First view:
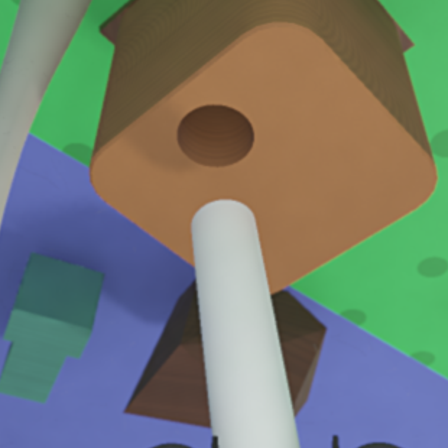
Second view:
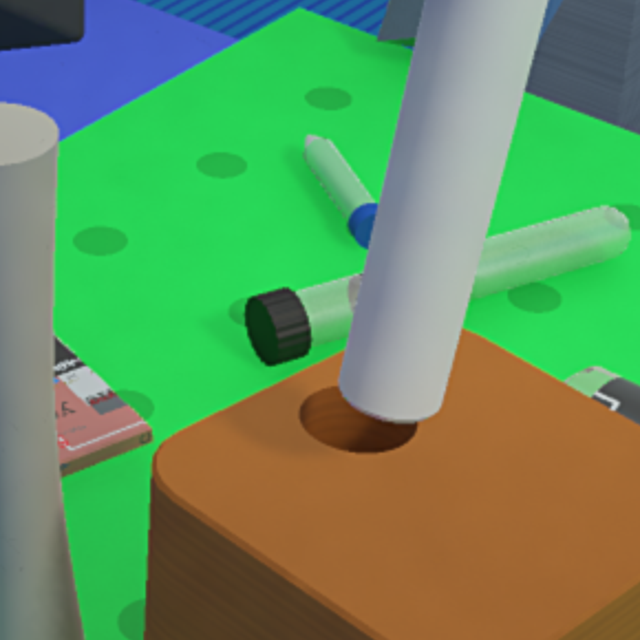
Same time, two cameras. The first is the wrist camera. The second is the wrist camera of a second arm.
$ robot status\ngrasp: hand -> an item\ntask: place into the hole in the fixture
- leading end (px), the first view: (222, 222)
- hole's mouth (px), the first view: (215, 136)
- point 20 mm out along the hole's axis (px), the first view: (214, 190)
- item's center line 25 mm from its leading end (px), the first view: (233, 294)
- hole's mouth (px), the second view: (358, 418)
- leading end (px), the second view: (388, 397)
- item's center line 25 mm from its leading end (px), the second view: (426, 243)
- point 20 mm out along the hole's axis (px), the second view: (372, 309)
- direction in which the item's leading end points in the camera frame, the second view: [-0.22, 0.82, 0.53]
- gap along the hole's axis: 14 mm
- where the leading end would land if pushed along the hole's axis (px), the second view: (378, 476)
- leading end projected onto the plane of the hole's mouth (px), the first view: (223, 184)
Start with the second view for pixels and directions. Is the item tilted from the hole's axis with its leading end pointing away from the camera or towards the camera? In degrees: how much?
5° towards
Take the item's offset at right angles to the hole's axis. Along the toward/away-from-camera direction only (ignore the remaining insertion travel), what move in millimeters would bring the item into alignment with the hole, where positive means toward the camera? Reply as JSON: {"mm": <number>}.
{"mm": -15}
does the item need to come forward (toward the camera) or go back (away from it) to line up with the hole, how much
back, 15 mm
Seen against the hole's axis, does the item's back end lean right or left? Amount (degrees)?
5° right
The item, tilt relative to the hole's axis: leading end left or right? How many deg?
5° left
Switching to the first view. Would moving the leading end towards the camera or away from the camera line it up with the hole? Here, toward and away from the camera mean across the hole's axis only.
towards
